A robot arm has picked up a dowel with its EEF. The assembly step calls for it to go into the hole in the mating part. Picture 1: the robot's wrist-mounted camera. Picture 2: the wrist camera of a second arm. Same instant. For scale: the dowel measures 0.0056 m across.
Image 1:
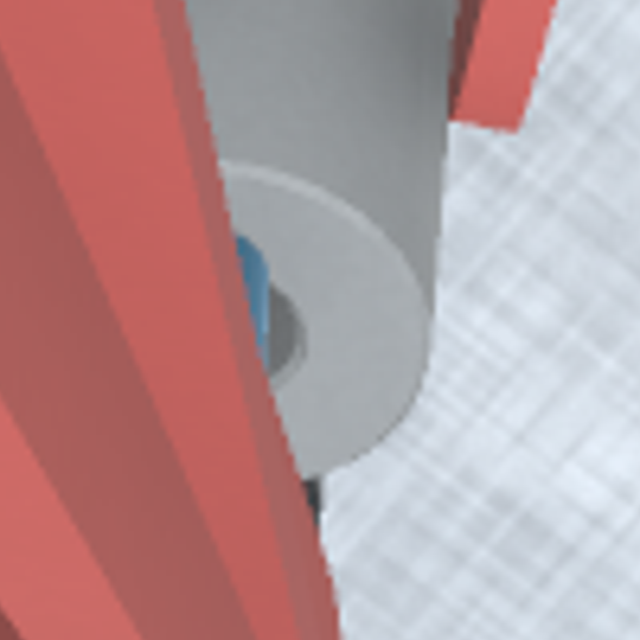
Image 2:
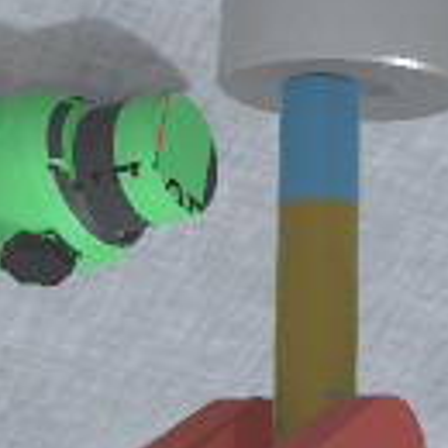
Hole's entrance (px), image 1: (219, 335)
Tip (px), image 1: (204, 271)
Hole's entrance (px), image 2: (345, 92)
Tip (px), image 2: (320, 82)
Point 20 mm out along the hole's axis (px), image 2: (330, 367)
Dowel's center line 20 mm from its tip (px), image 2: (315, 362)
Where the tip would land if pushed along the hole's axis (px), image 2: (321, 79)
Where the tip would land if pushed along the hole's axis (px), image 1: (204, 267)
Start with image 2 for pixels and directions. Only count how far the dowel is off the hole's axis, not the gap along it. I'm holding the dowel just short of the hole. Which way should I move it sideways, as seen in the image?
Right.
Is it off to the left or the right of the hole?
left
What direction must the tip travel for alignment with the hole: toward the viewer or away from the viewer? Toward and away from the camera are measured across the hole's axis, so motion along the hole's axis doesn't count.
Away
